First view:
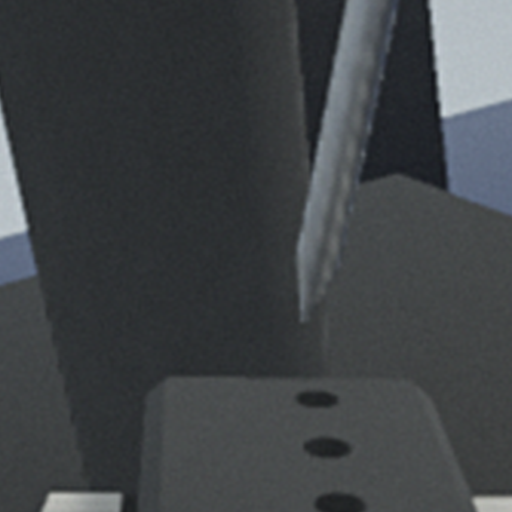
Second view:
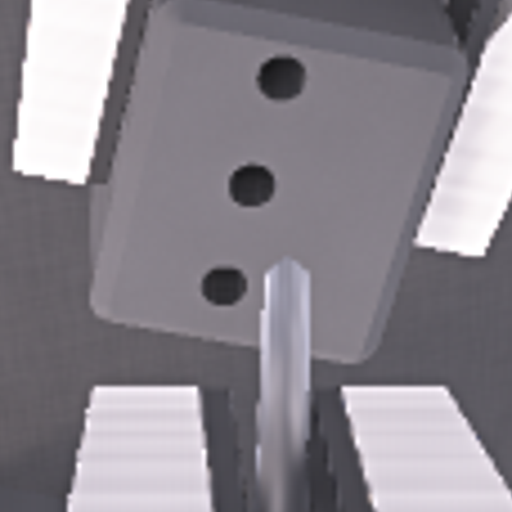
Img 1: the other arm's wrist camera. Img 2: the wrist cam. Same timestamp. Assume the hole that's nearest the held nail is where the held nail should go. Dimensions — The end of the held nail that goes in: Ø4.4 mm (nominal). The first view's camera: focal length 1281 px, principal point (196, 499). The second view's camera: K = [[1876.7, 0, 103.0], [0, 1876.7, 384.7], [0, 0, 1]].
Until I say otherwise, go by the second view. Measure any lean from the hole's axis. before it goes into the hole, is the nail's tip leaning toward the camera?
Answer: no

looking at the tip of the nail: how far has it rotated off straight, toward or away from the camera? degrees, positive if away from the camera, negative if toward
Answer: +10°

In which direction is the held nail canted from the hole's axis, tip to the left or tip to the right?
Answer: right

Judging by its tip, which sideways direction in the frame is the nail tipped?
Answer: Right

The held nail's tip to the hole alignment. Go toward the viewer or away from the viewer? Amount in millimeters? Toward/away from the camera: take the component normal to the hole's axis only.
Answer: toward, 1.8 mm

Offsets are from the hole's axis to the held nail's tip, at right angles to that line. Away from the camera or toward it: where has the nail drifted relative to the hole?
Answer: Away from it
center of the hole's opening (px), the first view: (327, 447)
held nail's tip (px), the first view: (305, 321)
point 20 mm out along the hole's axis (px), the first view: (339, 265)
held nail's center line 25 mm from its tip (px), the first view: (356, 76)
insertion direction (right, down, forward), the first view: [-0.01, 0.88, 0.47]
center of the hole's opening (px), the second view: (252, 186)
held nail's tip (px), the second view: (287, 259)
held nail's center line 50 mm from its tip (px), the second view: (283, 480)
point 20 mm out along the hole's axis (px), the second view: (265, 277)
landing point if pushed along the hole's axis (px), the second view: (277, 196)
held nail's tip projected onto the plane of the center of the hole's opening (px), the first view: (298, 444)
